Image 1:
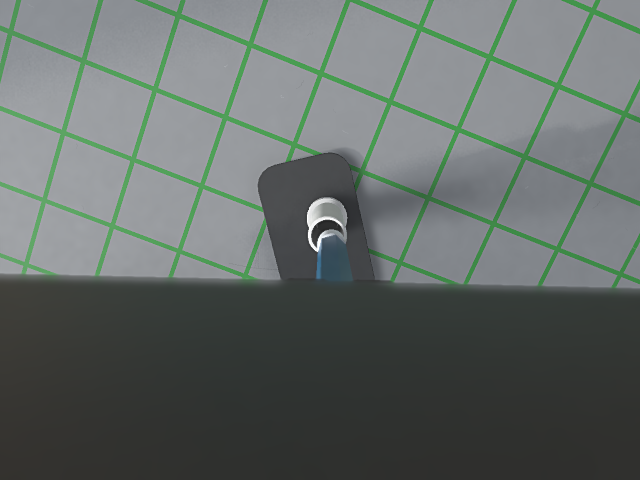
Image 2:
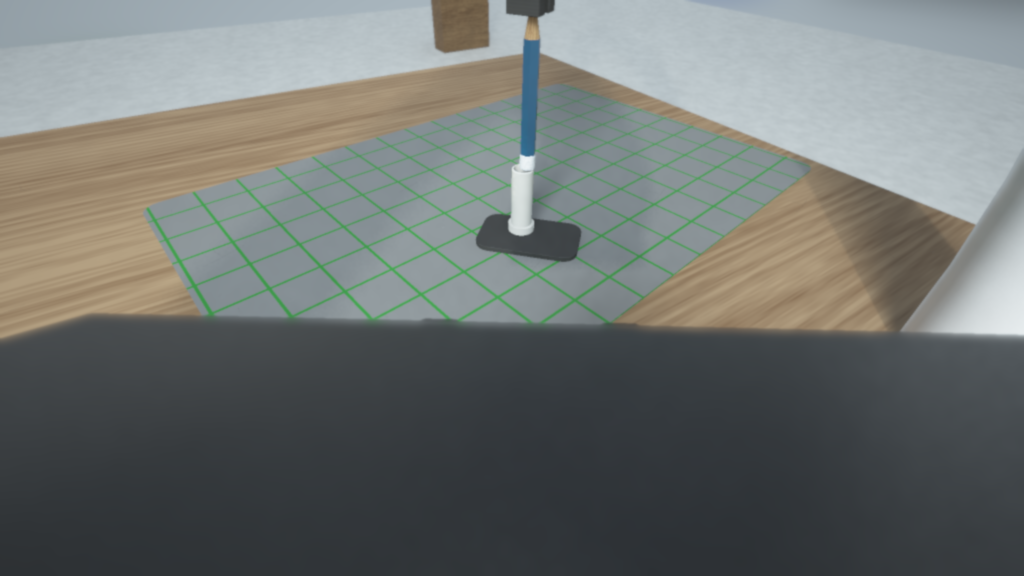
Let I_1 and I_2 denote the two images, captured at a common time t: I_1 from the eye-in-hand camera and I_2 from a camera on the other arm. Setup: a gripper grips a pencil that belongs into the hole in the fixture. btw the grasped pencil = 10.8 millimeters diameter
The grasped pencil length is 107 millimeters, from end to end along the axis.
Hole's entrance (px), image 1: (327, 235)
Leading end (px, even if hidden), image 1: (331, 242)
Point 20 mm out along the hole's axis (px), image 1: (327, 246)
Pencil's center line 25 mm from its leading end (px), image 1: (332, 257)
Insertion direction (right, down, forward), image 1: [0.01, -0.20, 0.98]
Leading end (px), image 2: (527, 168)
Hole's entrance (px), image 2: (522, 168)
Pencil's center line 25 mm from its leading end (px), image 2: (528, 133)
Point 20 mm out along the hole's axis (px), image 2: (523, 141)
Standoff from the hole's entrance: 0 mm
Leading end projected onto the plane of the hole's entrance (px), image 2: (527, 168)
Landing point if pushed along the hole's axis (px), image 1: (331, 242)
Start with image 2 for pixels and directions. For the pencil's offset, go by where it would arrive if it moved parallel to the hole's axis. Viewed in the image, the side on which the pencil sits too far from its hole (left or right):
Right
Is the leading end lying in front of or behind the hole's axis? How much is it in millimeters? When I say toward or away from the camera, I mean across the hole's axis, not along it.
0 mm
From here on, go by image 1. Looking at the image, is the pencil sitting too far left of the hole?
No
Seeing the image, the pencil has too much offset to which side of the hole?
The right
